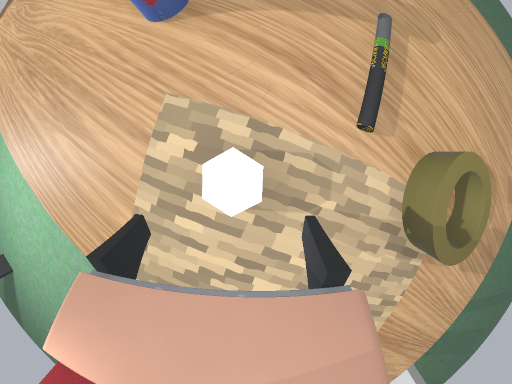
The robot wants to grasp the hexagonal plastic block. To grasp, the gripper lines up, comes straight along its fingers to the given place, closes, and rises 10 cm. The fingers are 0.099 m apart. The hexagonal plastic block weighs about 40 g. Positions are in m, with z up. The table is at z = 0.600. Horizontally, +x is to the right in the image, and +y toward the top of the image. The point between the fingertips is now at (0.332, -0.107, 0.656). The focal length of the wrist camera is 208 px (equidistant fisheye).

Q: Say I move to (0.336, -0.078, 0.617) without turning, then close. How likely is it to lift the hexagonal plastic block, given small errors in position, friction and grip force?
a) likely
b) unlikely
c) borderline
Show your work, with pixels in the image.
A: Open fingertips: (172, 175) and (299, 173)
Their height above the table: 0.017 m
Way in: clear.
The fingers overlap it by 0.016 m from their tips.
Width at the pads: 0.043 m
Once gripped, the pads press on it head-on.
Weight: about 40 g
Center of mass: (234, 180)
The pads can hold that.
Answer: a
